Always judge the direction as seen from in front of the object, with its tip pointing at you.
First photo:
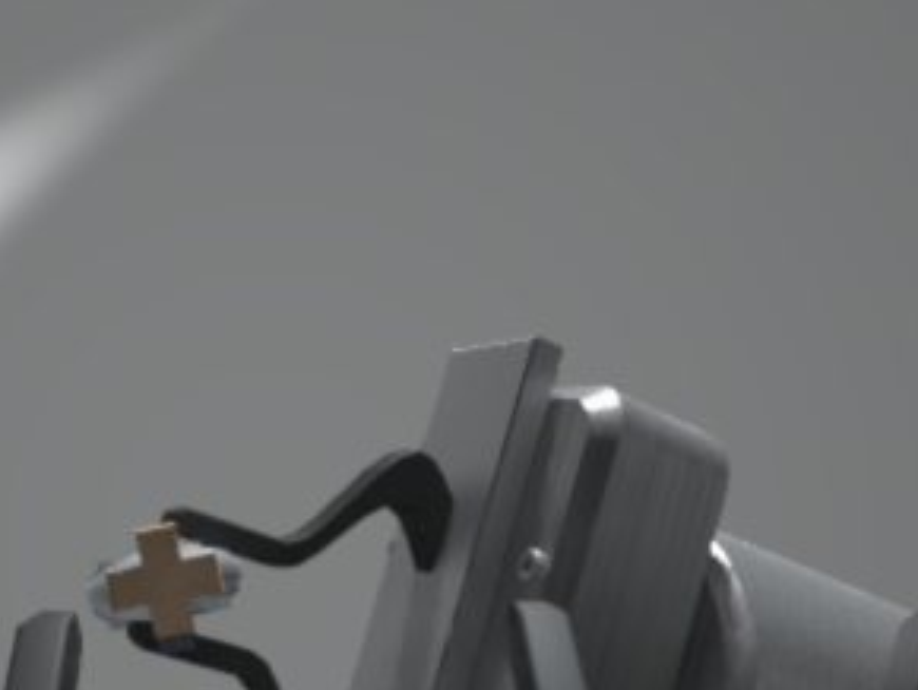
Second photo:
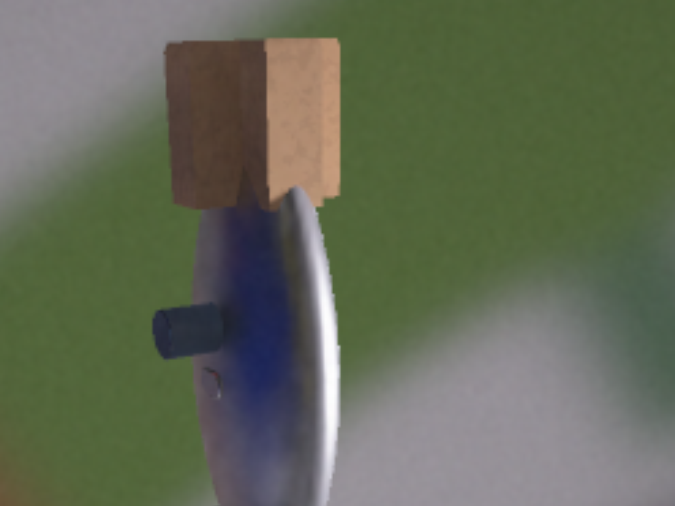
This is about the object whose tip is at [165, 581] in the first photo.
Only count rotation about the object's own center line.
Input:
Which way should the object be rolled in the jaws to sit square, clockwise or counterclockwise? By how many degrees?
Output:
28 degrees clockwise
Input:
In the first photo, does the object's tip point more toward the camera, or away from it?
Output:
Toward
